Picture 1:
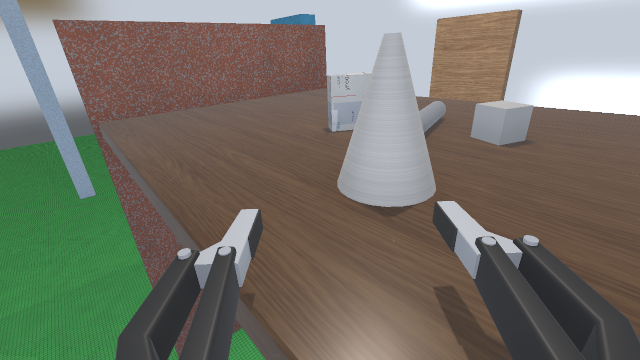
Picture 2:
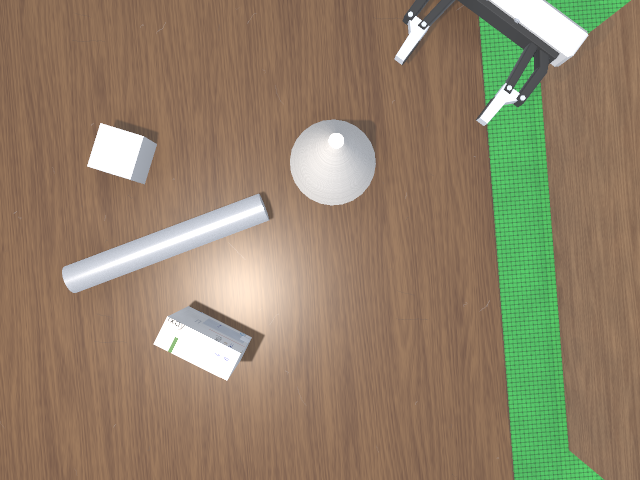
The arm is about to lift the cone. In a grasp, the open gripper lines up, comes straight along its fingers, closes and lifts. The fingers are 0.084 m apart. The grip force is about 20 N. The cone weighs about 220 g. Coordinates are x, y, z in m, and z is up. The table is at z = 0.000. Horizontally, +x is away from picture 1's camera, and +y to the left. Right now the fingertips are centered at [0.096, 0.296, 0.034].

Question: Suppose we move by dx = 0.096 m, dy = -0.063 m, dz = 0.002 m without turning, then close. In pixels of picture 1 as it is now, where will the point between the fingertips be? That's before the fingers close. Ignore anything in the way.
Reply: [416, 146]

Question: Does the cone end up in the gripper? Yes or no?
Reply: No

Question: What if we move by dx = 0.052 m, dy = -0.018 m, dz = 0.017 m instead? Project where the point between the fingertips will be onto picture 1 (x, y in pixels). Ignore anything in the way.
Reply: [369, 148]

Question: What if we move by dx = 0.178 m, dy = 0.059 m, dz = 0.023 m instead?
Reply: [274, 108]

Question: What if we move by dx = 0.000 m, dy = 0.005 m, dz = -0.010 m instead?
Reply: [337, 233]

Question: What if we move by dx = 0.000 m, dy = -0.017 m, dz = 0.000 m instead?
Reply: [381, 213]

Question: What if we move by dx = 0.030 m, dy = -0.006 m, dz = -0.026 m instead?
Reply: [352, 225]

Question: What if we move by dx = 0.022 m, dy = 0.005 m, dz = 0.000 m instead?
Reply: [334, 194]
